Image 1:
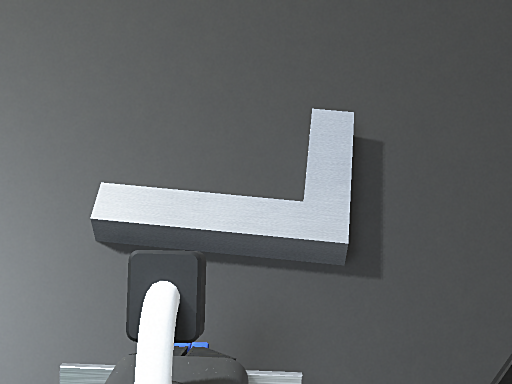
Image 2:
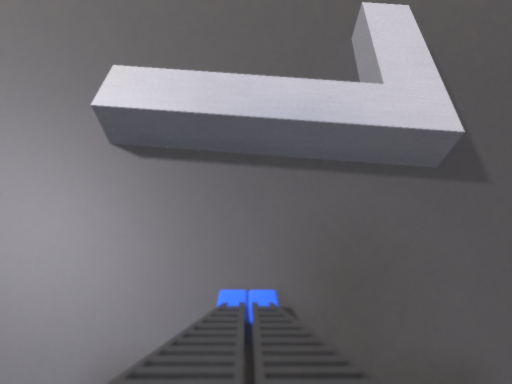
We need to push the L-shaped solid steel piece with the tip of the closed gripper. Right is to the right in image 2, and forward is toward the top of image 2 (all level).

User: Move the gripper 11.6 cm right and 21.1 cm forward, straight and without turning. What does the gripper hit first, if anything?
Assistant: The L-shaped solid steel piece
